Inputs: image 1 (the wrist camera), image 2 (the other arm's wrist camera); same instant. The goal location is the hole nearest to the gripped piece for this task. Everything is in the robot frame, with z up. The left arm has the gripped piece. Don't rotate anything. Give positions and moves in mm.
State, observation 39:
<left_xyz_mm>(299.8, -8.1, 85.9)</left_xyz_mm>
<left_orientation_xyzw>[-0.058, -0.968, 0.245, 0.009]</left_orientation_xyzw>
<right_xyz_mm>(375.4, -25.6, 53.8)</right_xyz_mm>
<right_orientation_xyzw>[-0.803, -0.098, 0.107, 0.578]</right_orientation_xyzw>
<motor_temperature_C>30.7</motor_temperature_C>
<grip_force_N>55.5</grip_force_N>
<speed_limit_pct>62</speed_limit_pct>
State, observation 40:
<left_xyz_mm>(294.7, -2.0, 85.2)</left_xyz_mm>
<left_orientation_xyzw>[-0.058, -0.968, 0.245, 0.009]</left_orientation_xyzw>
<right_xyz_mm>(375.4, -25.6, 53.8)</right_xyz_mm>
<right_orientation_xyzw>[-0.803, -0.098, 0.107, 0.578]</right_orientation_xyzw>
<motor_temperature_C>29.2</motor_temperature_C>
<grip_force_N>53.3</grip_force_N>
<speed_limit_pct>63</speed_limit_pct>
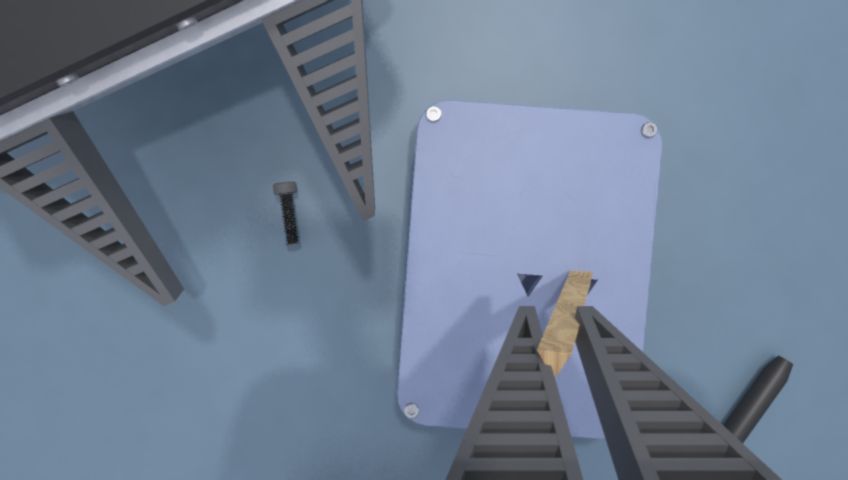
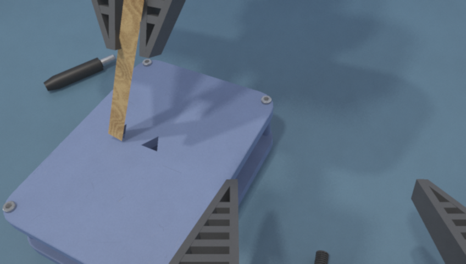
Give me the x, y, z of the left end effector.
(294.7, -2.0, 85.2)

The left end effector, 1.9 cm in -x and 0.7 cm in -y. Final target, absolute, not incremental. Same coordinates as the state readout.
(275.7, -9.0, 85.2)
